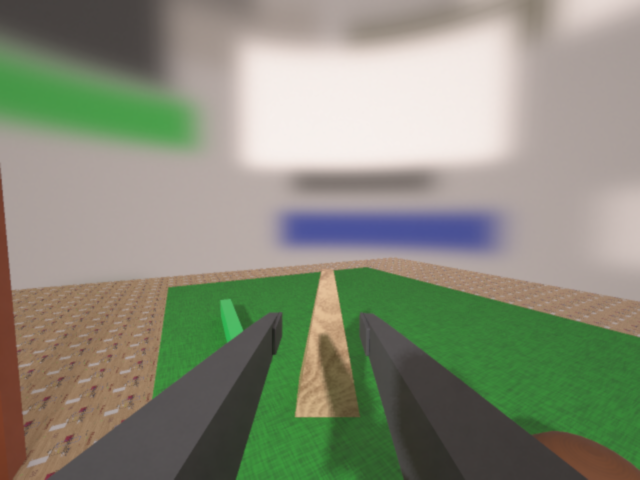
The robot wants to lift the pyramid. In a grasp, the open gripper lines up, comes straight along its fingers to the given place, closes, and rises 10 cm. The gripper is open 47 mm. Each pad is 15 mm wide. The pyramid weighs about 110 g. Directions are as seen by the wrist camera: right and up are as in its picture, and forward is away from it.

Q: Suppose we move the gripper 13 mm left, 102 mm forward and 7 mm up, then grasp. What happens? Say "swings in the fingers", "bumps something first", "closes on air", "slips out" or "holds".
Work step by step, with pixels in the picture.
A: Open fingertips: [283, 283] and [330, 284]
Their height above the table: 117 mm
Way in: a finger hits the pyramid at [331, 293].
Answer: bumps something first

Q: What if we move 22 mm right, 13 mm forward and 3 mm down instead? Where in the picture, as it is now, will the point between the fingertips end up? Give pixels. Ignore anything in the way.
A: [354, 322]

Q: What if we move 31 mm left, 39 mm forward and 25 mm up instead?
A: [280, 275]

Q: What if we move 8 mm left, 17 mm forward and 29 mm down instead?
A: [308, 359]

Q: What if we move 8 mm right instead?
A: [333, 323]
